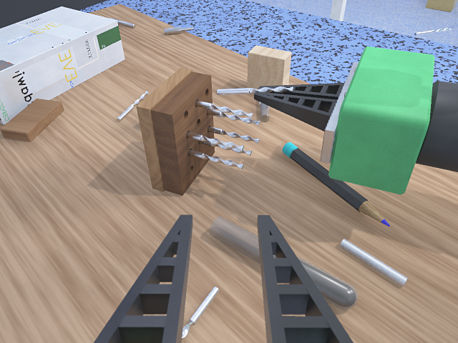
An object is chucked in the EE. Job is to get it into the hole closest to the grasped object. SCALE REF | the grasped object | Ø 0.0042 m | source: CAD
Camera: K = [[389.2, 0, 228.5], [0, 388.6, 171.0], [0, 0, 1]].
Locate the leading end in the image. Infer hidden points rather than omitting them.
(217, 92)
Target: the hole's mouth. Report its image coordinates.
(206, 92)
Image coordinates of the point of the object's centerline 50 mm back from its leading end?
(286, 89)
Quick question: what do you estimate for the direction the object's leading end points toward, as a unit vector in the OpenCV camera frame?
[-0.96, -0.02, 0.29]
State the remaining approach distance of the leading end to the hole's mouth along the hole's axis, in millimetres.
6.6 mm
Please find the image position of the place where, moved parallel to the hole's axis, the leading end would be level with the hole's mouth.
(209, 90)
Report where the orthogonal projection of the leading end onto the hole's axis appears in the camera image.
(215, 94)
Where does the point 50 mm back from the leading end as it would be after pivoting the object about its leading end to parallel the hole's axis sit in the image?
(284, 106)
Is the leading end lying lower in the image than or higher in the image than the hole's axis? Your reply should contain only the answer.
higher
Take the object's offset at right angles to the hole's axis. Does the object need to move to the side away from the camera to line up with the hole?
No
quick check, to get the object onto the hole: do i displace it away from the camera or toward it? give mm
toward the camera, 3.1 mm
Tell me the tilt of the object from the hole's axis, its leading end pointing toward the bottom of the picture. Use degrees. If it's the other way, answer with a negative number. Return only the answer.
13
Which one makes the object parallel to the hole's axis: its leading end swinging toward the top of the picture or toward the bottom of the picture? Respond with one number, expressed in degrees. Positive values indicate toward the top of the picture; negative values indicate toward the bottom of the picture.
13
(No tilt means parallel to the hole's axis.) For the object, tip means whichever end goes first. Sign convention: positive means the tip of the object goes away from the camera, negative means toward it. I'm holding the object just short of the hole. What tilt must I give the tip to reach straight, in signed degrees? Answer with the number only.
3
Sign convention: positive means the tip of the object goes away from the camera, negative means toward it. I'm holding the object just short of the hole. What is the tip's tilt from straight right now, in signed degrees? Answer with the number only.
-3
